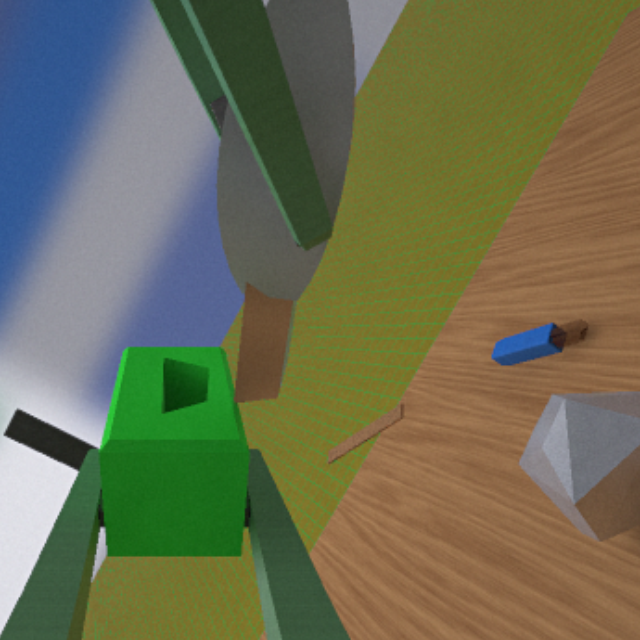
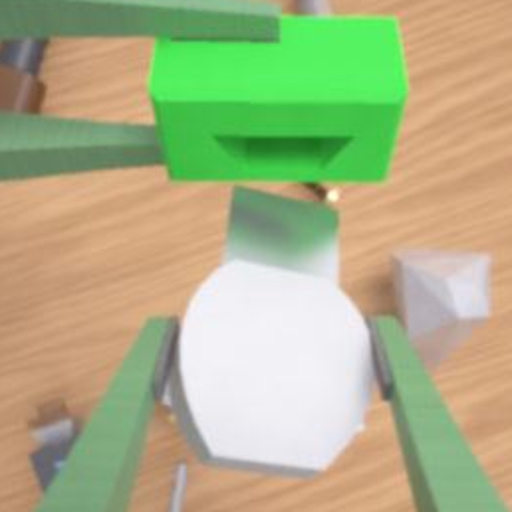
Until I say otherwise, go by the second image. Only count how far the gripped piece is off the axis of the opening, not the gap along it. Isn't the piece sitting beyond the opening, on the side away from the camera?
Yes
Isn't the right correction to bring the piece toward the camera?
Yes
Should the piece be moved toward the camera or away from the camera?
toward the camera
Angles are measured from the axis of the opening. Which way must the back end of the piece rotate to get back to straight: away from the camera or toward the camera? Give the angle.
Toward the camera, 2°
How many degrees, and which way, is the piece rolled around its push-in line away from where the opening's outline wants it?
16° clockwise.
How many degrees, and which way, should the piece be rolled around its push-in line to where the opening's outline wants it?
16° counterclockwise.
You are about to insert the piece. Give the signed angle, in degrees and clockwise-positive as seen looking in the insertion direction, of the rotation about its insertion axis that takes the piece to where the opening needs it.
-16°
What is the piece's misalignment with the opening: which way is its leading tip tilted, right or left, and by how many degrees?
Right, 4 degrees
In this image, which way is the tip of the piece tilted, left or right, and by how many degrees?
Right, 4 degrees
